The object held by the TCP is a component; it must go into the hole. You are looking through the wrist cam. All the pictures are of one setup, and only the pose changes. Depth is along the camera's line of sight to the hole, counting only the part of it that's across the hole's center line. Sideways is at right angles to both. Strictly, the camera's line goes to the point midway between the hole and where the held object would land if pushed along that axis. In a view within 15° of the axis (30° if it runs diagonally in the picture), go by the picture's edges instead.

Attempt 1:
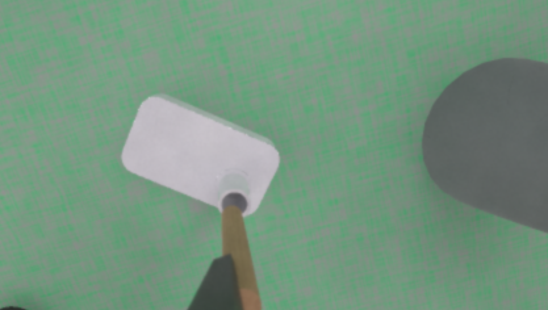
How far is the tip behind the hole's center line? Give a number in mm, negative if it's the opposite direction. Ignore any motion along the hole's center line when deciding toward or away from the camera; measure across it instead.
5.0

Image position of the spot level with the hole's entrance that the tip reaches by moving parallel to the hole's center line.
(231, 214)

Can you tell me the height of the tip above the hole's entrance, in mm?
1.9 mm

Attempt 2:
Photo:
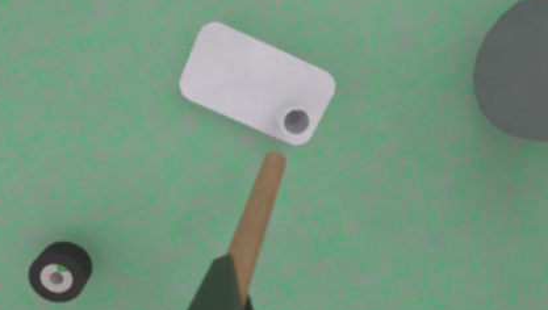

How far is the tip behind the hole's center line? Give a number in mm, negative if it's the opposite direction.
4.9

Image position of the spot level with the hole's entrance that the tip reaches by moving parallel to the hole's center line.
(270, 148)

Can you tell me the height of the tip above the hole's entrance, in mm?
20.4 mm

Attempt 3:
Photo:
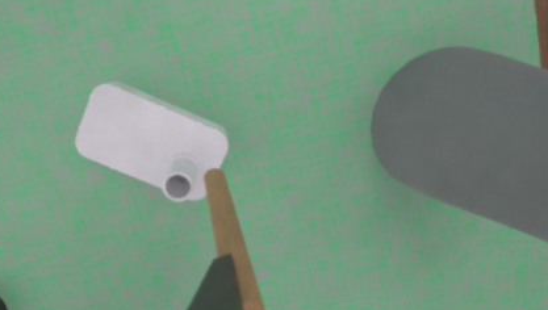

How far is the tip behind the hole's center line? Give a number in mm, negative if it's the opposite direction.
-12.7

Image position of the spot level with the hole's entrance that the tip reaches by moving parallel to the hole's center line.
(215, 171)

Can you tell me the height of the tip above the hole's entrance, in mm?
9.8 mm

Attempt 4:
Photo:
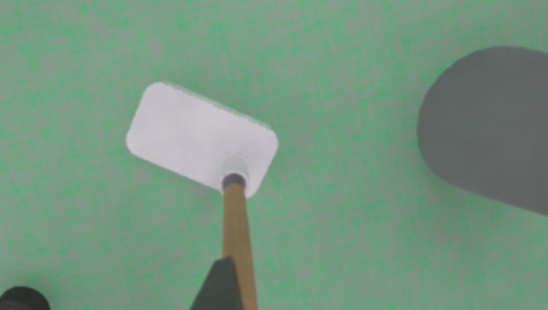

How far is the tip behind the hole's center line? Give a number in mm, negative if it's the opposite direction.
0.0

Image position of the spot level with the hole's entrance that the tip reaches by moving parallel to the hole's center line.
(234, 184)

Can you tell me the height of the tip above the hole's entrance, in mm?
11.1 mm

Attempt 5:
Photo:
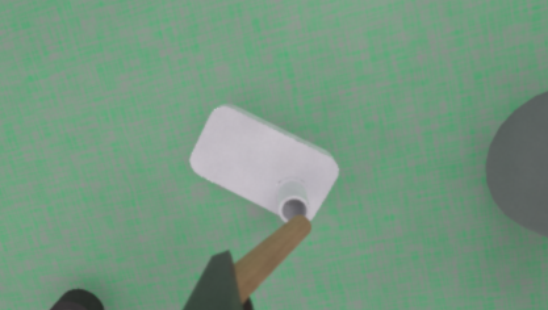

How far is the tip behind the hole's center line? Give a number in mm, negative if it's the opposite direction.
-0.8

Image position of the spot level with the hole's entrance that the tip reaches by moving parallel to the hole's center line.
(297, 208)

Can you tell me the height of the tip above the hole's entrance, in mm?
20.1 mm
